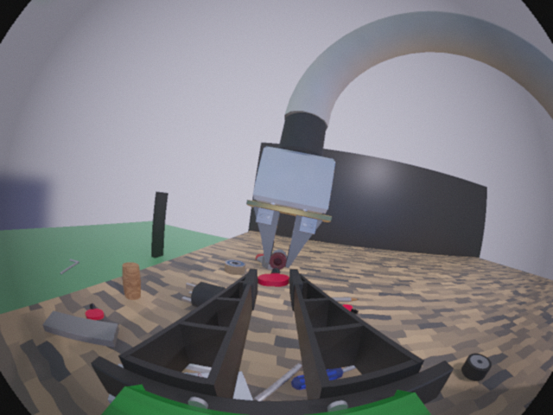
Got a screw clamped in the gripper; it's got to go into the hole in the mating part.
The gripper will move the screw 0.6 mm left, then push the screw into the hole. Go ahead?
Yes. It's already straight, so go ahead.

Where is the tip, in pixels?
[276, 271]

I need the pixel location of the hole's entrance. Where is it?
[277, 262]

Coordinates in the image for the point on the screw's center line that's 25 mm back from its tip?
[273, 281]

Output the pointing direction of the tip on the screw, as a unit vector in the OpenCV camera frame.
[0.09, 0.00, 1.00]

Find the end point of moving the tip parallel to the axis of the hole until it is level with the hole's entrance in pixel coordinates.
[278, 262]
